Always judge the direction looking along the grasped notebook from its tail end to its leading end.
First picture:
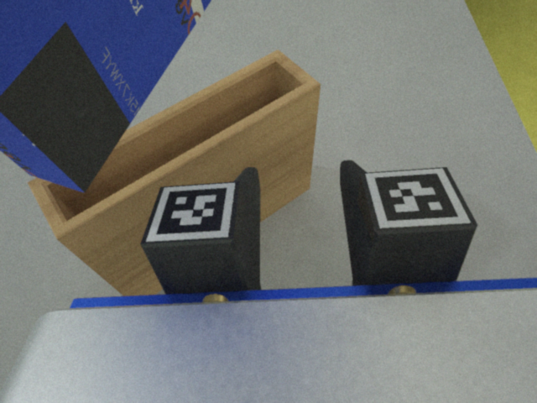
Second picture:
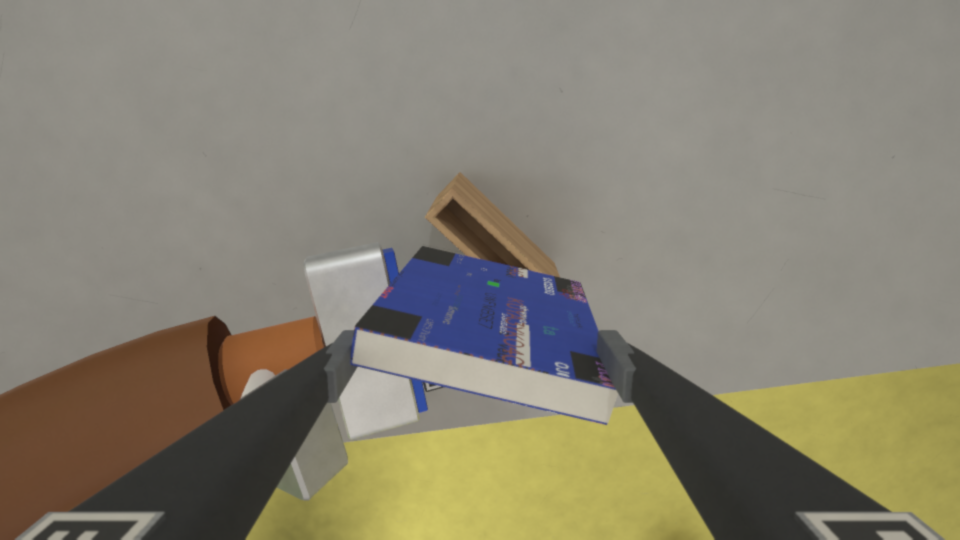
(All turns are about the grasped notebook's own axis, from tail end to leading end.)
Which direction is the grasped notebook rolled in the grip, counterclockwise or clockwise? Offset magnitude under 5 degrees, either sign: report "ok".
Clockwise
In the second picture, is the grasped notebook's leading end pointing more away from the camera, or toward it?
Away
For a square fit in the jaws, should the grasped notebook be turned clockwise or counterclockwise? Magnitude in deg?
Counterclockwise, 12.1 degrees
